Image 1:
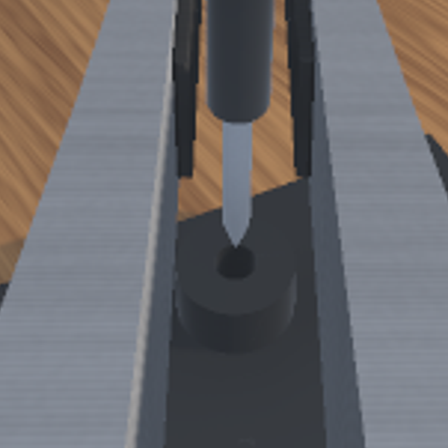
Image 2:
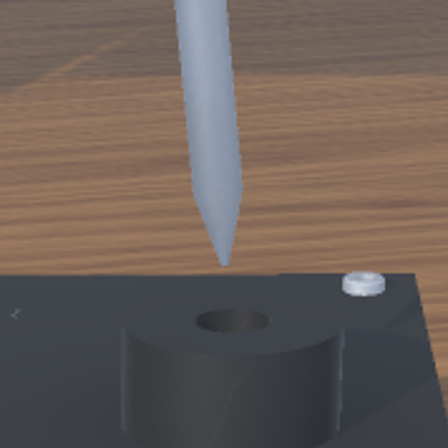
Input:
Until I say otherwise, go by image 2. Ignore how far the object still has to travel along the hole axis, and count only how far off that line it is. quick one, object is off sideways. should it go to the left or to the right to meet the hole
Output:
to the right
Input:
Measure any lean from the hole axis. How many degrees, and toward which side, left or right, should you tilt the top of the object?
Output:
6 degrees, right
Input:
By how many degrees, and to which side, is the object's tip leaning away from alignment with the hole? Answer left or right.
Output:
6 degrees, right
